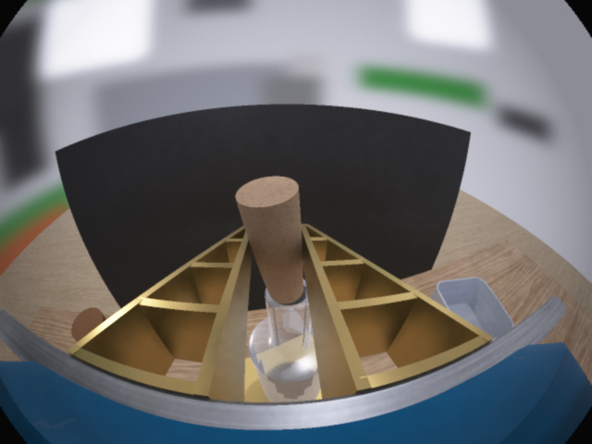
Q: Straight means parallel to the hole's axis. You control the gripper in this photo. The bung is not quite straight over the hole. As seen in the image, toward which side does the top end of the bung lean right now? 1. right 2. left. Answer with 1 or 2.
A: 2
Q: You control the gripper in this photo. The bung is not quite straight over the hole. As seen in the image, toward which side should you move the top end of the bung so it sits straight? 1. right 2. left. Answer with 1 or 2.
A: 1
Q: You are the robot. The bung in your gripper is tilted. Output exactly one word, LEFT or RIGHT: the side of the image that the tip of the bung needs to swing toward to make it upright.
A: LEFT
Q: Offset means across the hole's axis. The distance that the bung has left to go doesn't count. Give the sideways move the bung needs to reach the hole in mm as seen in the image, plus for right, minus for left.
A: +1.2 mm
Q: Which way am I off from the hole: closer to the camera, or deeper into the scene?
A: Closer to the camera.
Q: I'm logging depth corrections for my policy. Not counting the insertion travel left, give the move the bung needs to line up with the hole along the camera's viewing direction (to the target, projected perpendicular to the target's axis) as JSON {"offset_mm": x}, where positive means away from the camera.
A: {"offset_mm": 8.1}
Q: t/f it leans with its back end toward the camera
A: true
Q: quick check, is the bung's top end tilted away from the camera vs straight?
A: no
